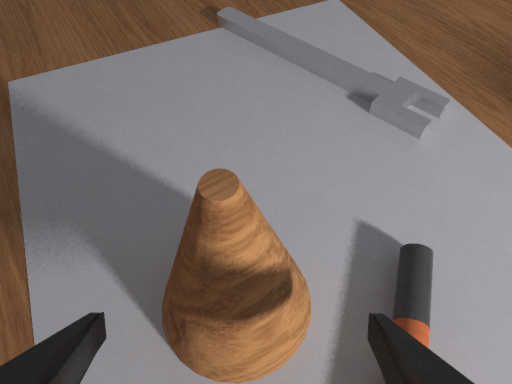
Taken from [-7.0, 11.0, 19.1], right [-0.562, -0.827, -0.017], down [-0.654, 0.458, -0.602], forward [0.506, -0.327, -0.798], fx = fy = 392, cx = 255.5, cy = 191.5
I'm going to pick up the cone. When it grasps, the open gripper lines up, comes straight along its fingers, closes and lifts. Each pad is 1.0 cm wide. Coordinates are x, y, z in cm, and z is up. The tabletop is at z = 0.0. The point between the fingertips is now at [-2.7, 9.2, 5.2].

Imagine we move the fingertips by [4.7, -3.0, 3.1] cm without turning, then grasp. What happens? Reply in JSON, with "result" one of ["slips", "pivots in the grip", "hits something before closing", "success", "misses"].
{"result": "success"}

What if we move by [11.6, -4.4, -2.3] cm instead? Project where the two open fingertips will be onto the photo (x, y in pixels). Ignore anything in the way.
[115, 132] and [273, 131]

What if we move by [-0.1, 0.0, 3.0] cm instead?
[74, 293] and [391, 294]

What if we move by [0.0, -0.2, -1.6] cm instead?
[122, 336] and [362, 337]

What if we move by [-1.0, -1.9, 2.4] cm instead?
[151, 290] and [453, 291]

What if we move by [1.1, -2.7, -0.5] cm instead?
[162, 269] and [394, 269]

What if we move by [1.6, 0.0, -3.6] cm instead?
[118, 321] and [325, 322]

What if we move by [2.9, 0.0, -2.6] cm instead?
[100, 290] and [308, 290]
